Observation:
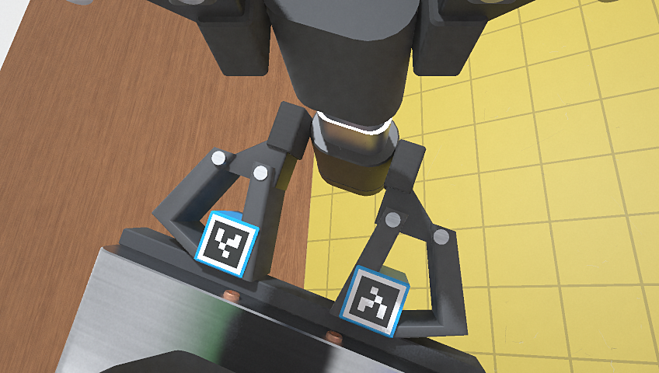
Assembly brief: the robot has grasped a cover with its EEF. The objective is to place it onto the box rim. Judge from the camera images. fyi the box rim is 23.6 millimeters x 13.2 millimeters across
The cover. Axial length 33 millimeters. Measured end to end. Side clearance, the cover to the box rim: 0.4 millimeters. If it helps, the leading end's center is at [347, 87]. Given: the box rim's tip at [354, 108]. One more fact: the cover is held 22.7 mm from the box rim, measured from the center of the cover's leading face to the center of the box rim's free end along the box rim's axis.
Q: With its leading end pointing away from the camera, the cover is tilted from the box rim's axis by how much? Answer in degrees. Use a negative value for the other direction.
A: 0

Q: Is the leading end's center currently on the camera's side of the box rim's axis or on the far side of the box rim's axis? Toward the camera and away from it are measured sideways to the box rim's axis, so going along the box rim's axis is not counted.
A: camera's side
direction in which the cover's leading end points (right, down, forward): [0.09, 0.28, 0.96]

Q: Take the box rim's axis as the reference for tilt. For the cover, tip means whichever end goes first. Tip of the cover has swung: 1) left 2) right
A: 2

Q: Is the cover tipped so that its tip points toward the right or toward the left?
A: Its tip points toward the right.
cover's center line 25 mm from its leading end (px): [341, 19]
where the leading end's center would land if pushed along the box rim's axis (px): [348, 125]

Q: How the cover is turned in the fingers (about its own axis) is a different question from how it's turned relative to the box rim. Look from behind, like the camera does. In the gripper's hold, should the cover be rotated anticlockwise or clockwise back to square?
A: It should be rotated anticlockwise by 22 degrees.

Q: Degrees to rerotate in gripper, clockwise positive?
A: -22°
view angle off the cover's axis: 30°

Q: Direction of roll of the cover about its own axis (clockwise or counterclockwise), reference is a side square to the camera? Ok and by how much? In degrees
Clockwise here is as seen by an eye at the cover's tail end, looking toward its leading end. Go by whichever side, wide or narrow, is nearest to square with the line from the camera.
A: clockwise, 26°
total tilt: 2°
